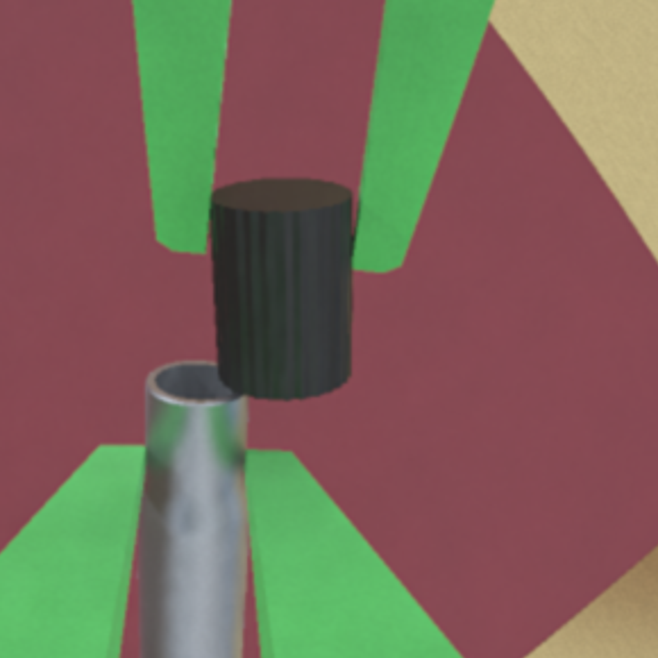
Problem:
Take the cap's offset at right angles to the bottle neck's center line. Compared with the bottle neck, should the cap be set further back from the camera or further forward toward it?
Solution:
Further forward
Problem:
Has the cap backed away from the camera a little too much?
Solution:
Yes
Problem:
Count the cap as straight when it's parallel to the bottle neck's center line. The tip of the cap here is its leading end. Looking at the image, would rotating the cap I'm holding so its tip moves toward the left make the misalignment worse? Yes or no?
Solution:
No
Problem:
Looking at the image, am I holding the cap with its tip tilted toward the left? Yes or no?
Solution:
No
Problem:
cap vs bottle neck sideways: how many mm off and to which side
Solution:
14.8 mm, right
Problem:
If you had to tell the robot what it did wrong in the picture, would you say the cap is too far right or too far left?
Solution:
I'd say it's too far right.
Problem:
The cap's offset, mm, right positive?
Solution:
14.8 mm
